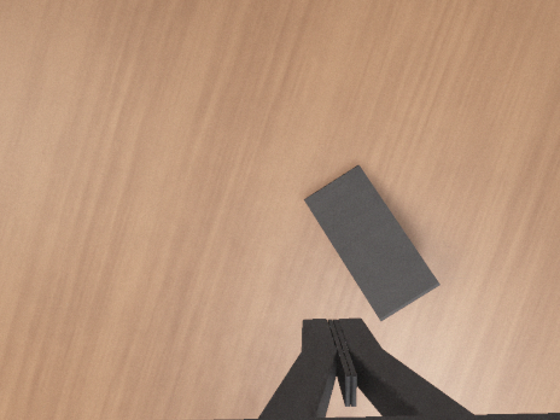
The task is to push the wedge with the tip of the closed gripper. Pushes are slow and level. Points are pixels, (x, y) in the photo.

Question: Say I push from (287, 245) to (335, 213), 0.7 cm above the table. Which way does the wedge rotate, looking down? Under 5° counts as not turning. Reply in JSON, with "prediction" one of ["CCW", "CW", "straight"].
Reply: {"prediction": "CW"}
